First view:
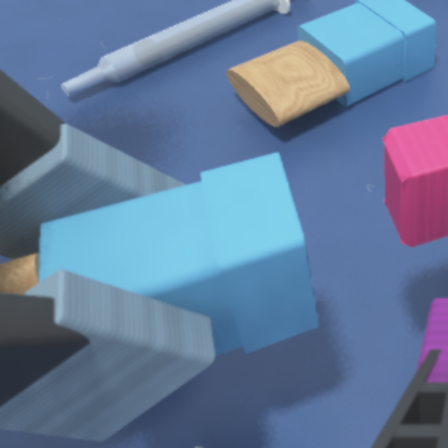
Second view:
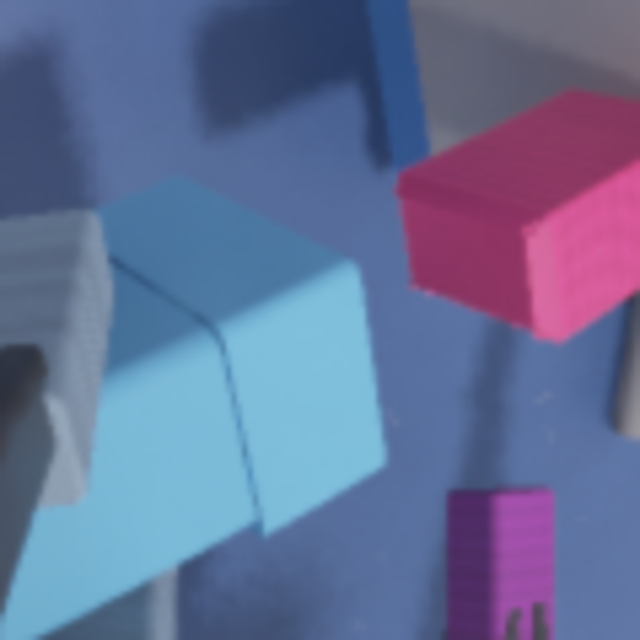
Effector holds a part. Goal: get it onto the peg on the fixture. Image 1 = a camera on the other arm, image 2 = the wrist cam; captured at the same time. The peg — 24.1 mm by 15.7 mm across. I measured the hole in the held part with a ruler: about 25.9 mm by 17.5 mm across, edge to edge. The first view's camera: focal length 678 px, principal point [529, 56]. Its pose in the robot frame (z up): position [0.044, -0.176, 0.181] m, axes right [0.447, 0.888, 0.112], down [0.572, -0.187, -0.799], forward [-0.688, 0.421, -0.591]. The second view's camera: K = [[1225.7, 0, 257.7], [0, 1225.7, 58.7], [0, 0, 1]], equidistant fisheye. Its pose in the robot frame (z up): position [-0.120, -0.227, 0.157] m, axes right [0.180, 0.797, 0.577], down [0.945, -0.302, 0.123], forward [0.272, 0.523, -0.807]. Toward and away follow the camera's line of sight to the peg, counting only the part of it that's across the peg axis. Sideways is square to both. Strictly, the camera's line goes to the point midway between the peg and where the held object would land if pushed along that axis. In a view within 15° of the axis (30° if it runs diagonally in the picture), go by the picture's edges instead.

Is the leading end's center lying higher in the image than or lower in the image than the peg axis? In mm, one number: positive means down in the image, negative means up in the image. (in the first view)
5
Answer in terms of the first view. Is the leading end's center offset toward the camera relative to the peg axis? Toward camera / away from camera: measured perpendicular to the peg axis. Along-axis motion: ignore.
No
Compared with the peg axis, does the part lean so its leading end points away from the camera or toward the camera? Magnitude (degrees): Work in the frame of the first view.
1° toward
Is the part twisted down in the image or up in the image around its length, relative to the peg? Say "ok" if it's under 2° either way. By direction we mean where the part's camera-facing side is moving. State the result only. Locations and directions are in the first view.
Down
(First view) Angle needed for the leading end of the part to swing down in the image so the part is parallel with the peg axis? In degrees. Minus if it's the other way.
1
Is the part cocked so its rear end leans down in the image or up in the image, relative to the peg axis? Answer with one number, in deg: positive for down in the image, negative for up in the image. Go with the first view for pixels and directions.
1
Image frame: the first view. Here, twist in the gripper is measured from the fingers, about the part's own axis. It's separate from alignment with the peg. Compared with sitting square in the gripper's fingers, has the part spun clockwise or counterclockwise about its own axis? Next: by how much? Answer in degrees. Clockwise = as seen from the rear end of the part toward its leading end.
0°
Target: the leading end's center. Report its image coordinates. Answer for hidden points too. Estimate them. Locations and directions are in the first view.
[299, 240]
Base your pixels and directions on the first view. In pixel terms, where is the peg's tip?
[392, 191]
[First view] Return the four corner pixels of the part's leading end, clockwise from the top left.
[277, 148], [305, 240], [320, 329], [294, 240]
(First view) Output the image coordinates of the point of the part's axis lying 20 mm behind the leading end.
[200, 271]
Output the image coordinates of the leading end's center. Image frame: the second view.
[276, 314]
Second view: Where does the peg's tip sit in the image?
[465, 261]
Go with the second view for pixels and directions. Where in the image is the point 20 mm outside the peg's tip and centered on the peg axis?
[328, 336]
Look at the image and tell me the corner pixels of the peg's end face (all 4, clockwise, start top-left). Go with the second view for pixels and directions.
[391, 185], [531, 228], [543, 341], [407, 289]
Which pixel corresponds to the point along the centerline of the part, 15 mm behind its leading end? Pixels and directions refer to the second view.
[159, 372]
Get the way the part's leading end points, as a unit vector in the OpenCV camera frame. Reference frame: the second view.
[0.81, -0.31, 0.50]
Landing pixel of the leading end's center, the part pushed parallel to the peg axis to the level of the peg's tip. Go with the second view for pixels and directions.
[416, 241]
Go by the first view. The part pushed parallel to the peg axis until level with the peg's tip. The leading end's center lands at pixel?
[391, 213]
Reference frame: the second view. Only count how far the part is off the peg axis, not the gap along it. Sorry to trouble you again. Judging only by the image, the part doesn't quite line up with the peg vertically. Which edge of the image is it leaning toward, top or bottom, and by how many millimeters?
Top, 5 mm
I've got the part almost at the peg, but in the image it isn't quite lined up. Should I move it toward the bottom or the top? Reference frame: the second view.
bottom
